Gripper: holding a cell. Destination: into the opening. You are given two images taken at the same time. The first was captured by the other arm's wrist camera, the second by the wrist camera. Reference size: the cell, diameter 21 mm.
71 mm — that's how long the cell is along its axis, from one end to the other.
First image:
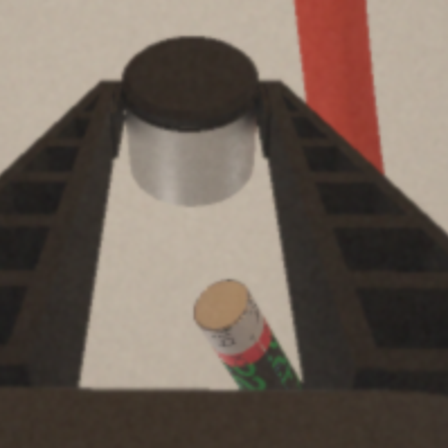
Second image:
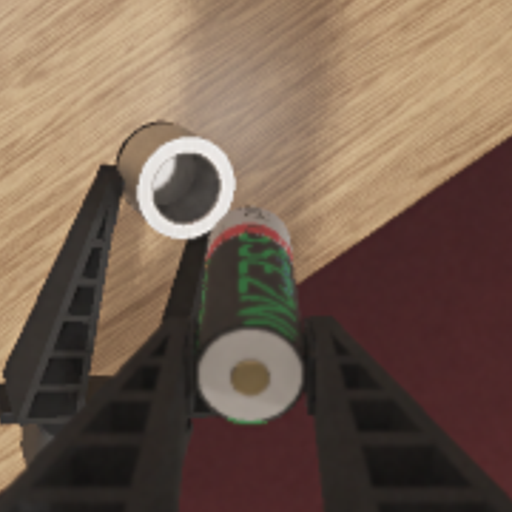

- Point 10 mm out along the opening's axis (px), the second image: [197, 197]
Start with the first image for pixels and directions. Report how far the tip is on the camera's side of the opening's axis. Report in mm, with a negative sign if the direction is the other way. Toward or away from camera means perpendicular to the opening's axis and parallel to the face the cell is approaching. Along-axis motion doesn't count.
-2.7
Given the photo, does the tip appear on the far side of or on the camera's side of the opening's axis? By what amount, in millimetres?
Far side, 2.7 mm
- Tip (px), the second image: [249, 245]
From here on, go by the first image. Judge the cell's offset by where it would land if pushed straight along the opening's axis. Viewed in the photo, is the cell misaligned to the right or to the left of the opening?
Right
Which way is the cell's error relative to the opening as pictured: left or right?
Right
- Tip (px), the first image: [220, 304]
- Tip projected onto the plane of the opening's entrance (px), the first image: [223, 153]
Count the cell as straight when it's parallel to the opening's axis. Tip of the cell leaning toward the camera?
No
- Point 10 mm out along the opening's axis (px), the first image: [192, 185]
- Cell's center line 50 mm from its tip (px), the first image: [271, 385]
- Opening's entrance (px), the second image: [187, 189]
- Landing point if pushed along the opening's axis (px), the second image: [163, 179]
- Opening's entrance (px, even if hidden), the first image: [191, 160]
